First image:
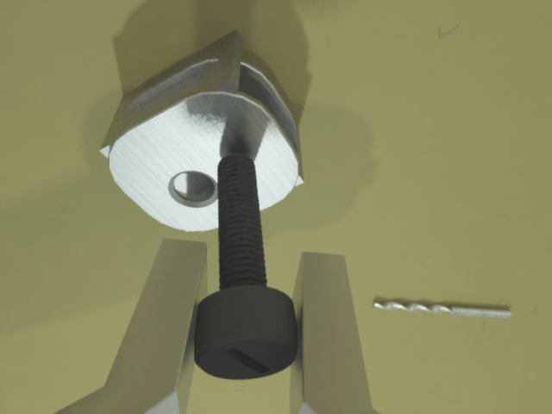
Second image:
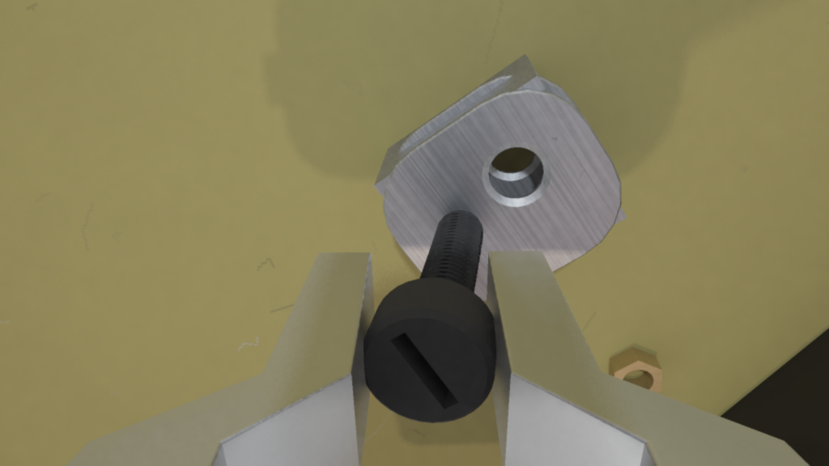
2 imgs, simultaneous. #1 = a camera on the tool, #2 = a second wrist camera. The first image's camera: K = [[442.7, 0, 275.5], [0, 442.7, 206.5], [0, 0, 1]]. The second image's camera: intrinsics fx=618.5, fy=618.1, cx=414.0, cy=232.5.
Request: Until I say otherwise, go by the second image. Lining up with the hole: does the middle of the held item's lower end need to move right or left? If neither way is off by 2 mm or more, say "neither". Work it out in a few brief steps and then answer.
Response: Tip at (460, 231), hole at (516, 175)
Gap along the axis ≈ 2.9 mm
Pushed straight in, it lands at (460, 225)
Its miss has a component of 59.8 px left
Scale that way ≈ 4.77 px/mm
Offset = 59.8 / 4.77 = 12.5 mm
Answer: right
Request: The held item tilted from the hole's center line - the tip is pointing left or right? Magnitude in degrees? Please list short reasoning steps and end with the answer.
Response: Tip at (460, 231)
50 mm back along its center line: (425, 368)
If it were straight, that would be at (457, 383)
The difference has a component of 29.6 px left
At about 7.19 px/mm, that's 29.6 / 7.19 = 4.1 mm
Its rear end leans asin(4.1 / 50) = 5° that way, so its tip points right
Answer: right, 5°
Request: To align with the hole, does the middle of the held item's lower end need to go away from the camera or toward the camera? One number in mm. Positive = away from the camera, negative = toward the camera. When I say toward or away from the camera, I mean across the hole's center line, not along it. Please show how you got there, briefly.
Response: The second image: tip at (460, 231), hole at (516, 175)
The first image: tip at (236, 166), hole at (194, 190)
Let g be the gap along the axis, d the offset away from the second image's camera, and s the offset to the right in the second image
s ≈ -12.5 mm
In the second image it looks 9.0 mm out along the axis: 0.35 g + 0.93 d + 0.13 s = 9.0
In the first image it looks -7.6 mm out along the axis: 0.69 g - 0.7 d + 0.18 s = -7.6
Solving: g = 2.8 mm, d = 10.4 mm
Answer: -10.4
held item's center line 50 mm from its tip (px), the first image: (247, 357)
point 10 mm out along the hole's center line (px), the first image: (189, 216)
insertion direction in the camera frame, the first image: [-0.02, -0.71, 0.71]
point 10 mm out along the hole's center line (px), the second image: (520, 192)
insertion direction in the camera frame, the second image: [0.08, -0.42, 0.90]
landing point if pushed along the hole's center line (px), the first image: (236, 159)
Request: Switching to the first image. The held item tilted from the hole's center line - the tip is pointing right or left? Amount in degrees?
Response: left, 5°
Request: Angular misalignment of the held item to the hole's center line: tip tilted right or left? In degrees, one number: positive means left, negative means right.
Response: 5
